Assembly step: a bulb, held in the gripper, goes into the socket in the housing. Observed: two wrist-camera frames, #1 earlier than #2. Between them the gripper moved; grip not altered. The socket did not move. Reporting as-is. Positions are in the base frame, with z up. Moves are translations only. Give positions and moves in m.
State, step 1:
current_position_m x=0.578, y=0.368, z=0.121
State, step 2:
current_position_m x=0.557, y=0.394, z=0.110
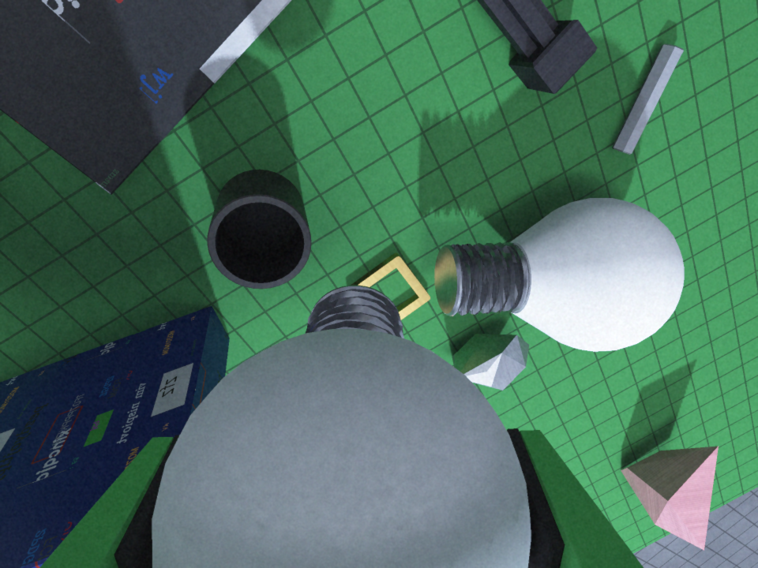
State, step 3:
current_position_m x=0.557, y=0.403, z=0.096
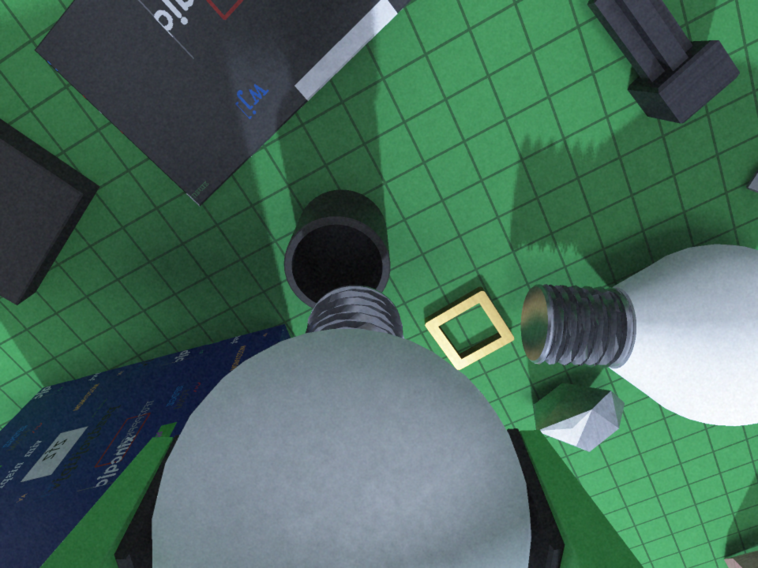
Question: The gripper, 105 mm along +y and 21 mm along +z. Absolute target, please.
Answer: x=0.557, y=0.508, z=0.117
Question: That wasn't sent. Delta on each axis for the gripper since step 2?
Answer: x=0.000, y=0.009, z=-0.014
